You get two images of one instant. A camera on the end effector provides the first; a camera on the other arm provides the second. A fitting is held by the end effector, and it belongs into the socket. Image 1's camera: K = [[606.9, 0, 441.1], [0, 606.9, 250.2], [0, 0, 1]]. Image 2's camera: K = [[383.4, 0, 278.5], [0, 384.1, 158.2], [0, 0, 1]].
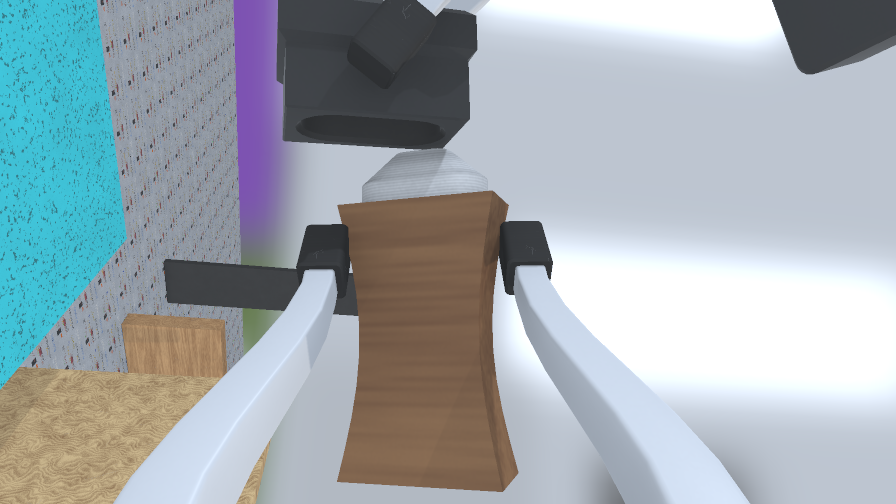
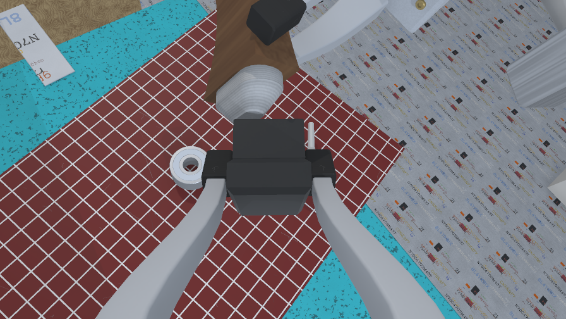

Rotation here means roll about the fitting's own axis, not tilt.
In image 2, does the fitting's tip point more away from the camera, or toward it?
Toward
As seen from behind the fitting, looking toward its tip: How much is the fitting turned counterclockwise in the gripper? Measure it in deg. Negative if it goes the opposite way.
19
